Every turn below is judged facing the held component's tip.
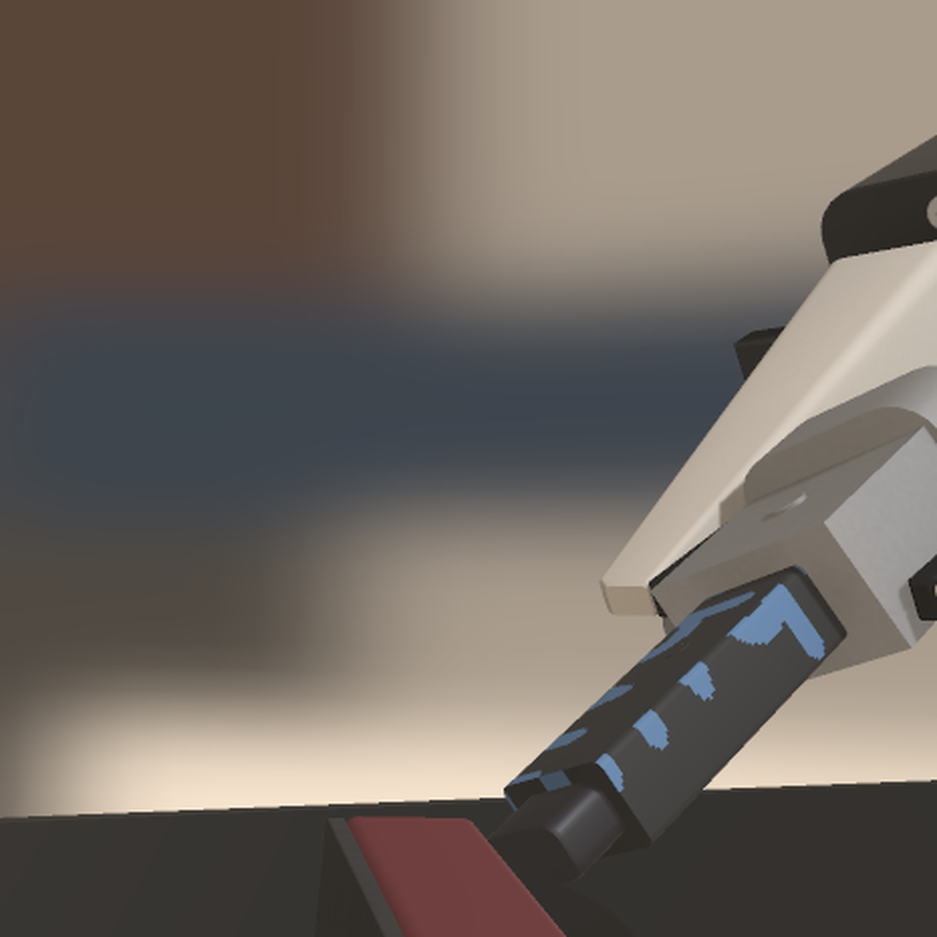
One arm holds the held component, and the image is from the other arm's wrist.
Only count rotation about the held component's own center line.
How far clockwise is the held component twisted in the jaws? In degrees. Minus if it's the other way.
-18.2
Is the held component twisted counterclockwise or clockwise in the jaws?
counterclockwise
